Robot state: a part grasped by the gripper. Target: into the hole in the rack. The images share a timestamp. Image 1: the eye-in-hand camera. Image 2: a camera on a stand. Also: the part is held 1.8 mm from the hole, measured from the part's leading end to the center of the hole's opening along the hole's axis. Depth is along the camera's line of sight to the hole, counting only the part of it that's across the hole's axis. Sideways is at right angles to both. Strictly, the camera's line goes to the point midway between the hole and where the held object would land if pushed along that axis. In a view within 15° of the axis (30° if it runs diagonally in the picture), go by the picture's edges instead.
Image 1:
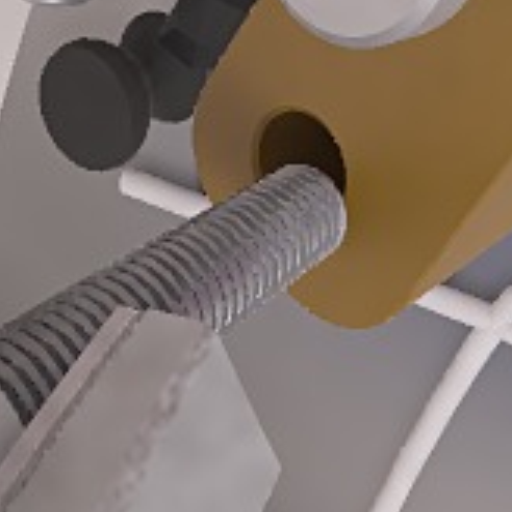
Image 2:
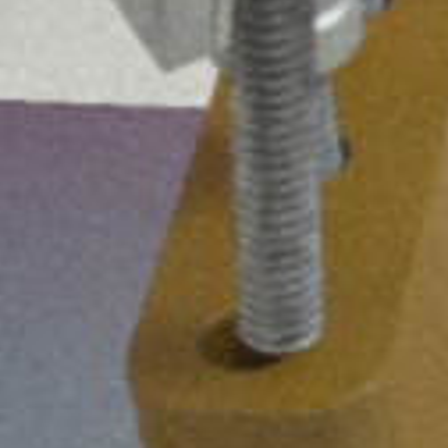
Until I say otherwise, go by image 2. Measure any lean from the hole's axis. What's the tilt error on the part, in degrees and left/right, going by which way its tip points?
6° left
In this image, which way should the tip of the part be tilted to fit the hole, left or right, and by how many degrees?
Right, 6 degrees
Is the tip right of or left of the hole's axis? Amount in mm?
Right, 3 mm
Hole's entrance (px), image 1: [297, 167]
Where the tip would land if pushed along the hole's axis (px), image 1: [318, 204]
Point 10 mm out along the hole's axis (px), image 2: [235, 251]
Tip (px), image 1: [307, 209]
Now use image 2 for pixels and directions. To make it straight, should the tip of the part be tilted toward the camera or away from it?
The tip should be tilted 2° away from the camera.
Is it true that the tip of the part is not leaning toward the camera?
No
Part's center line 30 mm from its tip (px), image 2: [271, 48]
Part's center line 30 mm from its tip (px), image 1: [106, 343]
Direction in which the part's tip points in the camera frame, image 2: [0.01, 0.80, 0.61]
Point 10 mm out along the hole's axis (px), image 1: [229, 196]
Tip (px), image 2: [279, 329]
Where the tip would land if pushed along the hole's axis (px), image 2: [282, 344]
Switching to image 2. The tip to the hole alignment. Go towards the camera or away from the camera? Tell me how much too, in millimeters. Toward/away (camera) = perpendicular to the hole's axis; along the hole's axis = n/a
Away, 2 mm
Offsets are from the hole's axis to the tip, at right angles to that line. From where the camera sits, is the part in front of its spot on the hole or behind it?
in front
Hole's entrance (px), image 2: [249, 336]
